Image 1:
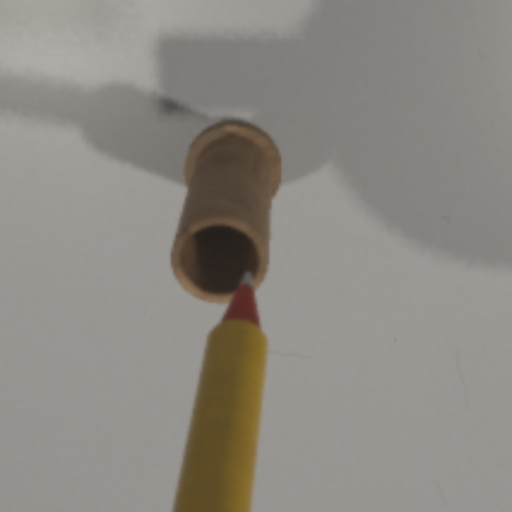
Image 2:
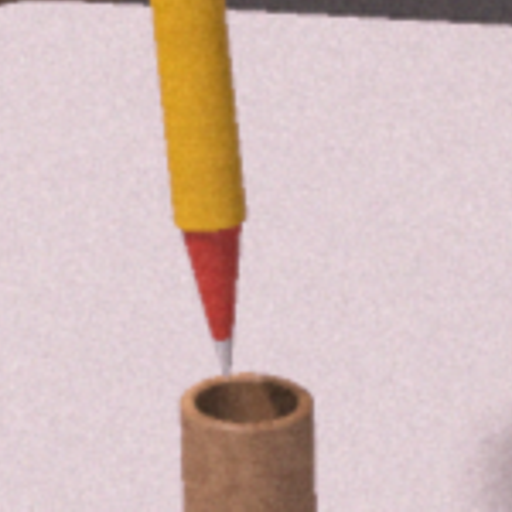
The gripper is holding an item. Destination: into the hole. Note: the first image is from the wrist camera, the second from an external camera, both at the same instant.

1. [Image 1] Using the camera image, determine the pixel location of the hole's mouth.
[219, 261]

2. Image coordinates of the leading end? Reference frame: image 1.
[248, 274]

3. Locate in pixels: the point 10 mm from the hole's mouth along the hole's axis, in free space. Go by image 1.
[215, 287]

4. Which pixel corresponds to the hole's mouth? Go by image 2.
[246, 399]

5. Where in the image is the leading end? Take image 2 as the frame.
[226, 376]

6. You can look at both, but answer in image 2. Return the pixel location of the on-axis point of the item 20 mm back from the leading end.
[210, 215]

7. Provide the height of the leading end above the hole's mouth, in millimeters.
4.9

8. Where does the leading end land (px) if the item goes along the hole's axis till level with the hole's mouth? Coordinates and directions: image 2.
[227, 414]

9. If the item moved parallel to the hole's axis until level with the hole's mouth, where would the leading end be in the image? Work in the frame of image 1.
[249, 261]

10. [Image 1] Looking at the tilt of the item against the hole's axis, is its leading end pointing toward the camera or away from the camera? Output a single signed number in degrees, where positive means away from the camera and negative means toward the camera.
-7

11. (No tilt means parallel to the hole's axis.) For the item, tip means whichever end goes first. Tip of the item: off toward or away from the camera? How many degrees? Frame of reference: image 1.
Toward, 7°

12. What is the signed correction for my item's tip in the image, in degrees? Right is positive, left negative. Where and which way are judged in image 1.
-2°

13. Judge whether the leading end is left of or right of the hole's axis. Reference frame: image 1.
Right
